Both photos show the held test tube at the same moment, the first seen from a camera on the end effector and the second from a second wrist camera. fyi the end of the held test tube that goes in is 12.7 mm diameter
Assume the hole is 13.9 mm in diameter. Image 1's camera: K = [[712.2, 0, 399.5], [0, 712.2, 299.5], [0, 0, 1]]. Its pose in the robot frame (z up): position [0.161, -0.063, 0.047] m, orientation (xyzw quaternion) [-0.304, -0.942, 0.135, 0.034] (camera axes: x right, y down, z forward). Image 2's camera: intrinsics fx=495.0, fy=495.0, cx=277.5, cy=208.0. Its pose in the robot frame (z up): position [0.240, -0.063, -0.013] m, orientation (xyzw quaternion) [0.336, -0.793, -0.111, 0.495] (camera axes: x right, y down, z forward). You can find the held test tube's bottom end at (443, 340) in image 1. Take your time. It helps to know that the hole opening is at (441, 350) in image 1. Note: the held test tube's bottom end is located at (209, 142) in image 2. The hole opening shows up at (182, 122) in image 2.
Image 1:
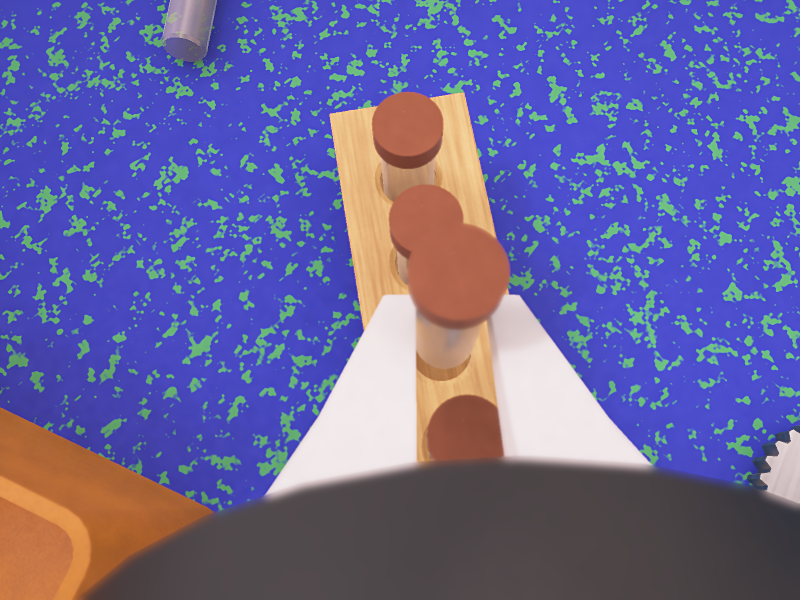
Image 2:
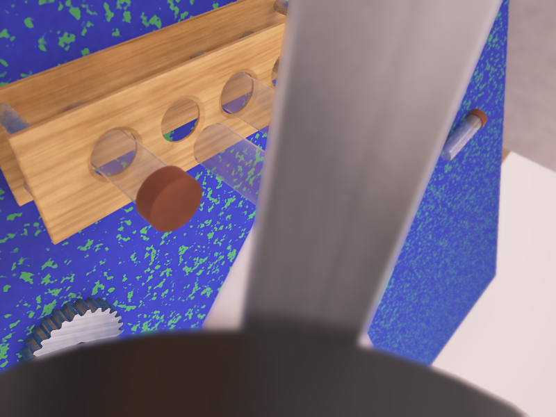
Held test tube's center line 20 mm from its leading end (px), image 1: (449, 316)
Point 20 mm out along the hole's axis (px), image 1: (444, 329)
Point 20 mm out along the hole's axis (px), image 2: (228, 154)
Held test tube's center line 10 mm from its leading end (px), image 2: (234, 159)
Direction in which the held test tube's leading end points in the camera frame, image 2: [-0.71, -0.51, 0.48]
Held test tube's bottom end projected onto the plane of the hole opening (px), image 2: (181, 123)
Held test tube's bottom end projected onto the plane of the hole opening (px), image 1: (441, 352)
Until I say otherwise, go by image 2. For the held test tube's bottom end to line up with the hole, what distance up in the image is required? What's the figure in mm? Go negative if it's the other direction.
0.4
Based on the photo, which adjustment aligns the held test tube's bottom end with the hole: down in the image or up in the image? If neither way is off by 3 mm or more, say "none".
none
